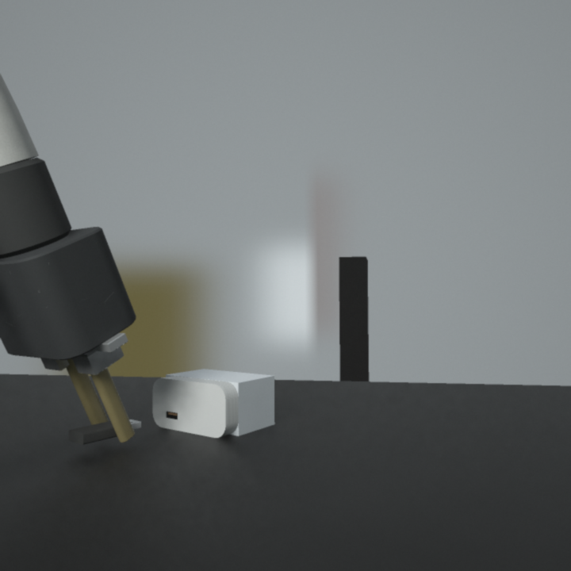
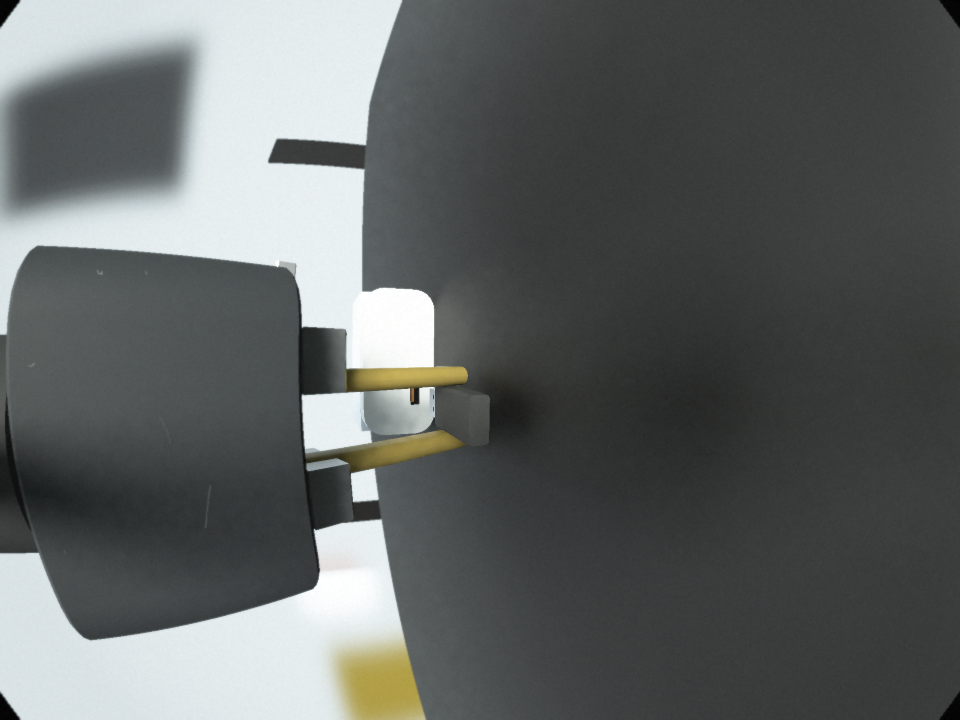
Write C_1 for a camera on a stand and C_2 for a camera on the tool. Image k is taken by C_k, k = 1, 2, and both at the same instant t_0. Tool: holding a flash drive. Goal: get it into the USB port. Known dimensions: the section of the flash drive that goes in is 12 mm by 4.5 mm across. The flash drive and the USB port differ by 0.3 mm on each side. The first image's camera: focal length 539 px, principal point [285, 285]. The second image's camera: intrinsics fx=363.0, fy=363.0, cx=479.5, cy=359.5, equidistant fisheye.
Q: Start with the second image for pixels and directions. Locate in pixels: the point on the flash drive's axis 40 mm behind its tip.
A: [471, 417]
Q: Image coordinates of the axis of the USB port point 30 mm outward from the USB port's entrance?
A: [432, 398]
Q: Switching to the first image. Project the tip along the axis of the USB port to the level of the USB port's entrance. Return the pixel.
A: [171, 415]
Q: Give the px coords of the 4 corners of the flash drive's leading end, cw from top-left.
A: [130, 419], [141, 421], [141, 427], [130, 425]
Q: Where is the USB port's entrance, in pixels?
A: [171, 415]
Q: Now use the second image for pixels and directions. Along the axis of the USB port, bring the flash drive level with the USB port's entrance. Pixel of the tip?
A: [414, 394]
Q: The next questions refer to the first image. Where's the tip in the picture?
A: [136, 423]
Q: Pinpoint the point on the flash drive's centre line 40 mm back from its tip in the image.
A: [85, 435]
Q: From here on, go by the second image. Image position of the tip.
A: [434, 401]
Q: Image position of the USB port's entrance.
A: [414, 392]
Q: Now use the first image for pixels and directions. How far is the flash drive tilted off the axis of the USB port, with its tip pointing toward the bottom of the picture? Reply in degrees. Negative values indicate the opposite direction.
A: 1
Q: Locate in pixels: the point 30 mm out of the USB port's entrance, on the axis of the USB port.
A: [140, 423]
